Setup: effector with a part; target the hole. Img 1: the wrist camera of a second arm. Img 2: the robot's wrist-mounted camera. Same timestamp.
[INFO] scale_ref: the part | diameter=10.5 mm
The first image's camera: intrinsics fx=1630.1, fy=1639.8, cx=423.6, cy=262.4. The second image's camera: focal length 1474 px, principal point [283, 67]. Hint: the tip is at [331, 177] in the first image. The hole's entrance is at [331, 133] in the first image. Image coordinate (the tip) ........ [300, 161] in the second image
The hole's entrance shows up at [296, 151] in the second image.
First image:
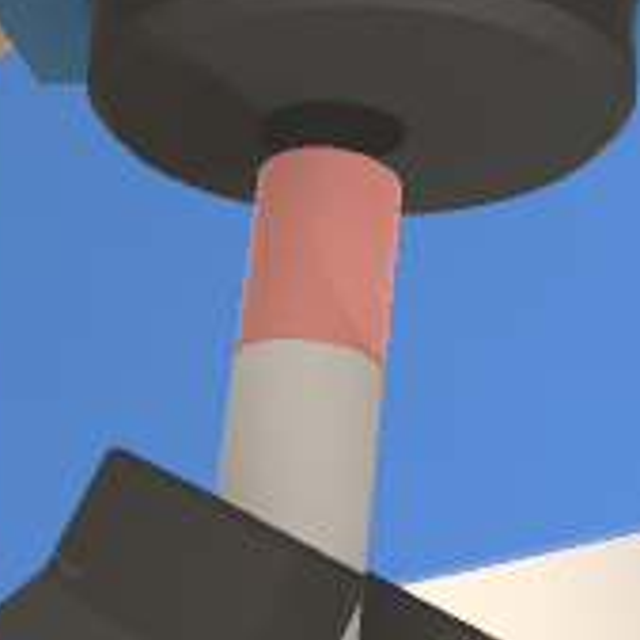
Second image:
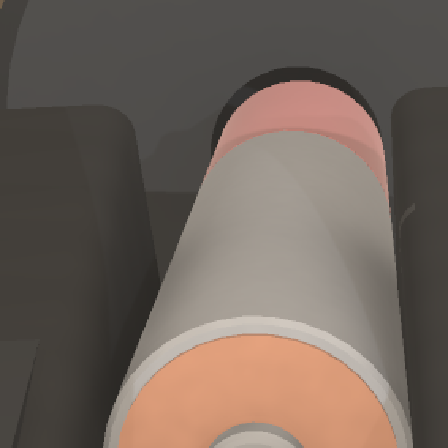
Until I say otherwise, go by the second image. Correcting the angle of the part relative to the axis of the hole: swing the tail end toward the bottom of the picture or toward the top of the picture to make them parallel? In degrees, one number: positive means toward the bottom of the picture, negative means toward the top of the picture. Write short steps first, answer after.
Tip at [300, 161]
30 mm back along its center line: [277, 326]
If it were straight, that would be at [356, 300]
The difference has a component of 25.9 px toward the bottom of the picture
At about 22.69 px/mm, that's 25.9 / 22.69 = 1.1 mm
Its tail end leans asin(1.1 / 30) = 2° that way, so its tip points toward the top of the picture
=> -2
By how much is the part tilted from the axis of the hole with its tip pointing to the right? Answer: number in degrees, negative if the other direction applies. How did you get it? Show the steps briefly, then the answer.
Tip at [300, 161]
30 mm back along its center line: [277, 326]
If it were straight, that would be at [356, 300]
The difference has a component of 78.4 px to the left
At about 23.42 px/mm, that's 78.4 / 23.42 = 3.3 mm
Its tail end leans asin(3.3 / 30) = 6° that way, so its tip points to the right
=> 6
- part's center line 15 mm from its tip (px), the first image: [308, 370]
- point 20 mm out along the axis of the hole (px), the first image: [326, 397]
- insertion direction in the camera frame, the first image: [0.00, -0.94, 0.33]
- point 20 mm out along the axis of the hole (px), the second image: [326, 225]
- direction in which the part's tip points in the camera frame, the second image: [0.04, -0.17, 0.98]
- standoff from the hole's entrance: 3.5 mm
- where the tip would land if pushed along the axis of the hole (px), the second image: [296, 151]
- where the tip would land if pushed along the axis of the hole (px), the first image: [332, 133]
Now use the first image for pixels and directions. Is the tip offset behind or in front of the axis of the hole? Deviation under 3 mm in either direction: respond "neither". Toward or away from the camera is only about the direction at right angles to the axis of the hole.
neither
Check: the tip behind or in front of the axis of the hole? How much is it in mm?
0.0 mm
